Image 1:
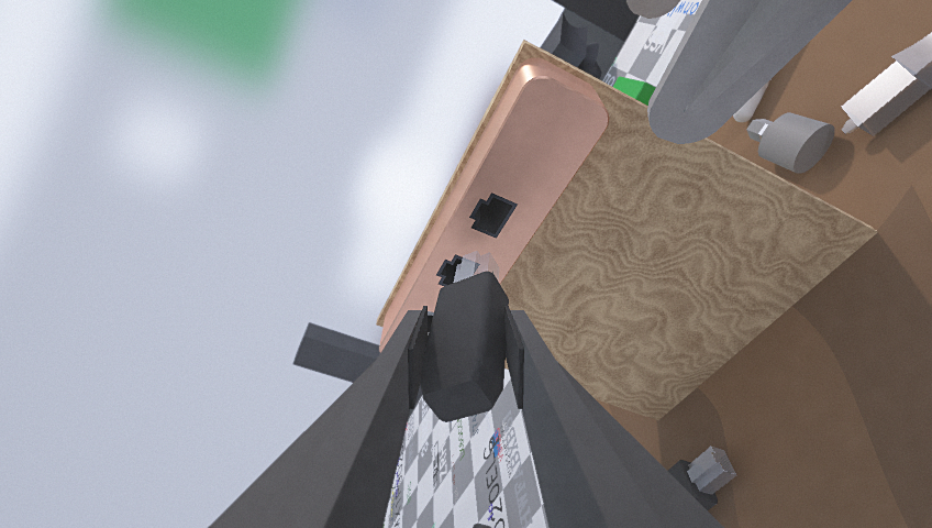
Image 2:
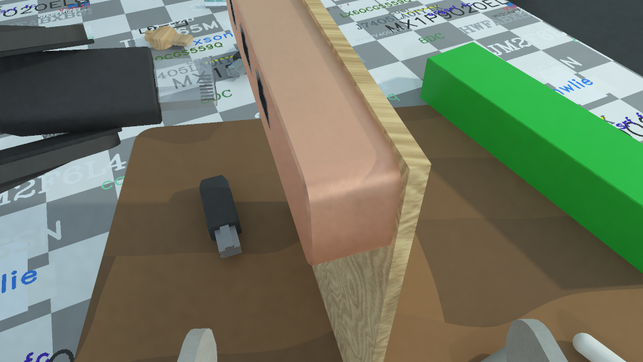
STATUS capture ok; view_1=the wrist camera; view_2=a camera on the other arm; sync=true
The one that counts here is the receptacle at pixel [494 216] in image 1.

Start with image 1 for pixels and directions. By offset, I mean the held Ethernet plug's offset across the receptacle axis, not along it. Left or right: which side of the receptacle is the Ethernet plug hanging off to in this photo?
left
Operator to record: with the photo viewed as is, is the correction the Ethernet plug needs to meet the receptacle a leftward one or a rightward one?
Rightward
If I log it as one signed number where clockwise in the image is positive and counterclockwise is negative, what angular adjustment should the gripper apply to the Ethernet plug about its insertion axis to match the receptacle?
-35.4°
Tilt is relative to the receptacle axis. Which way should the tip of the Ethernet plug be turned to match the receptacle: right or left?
Left
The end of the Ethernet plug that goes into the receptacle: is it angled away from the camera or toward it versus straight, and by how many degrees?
Away from the camera, 3.2°
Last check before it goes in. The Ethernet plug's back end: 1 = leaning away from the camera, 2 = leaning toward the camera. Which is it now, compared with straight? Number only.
2
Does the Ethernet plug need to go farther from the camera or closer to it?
Closer to the camera, by 11.1 mm.
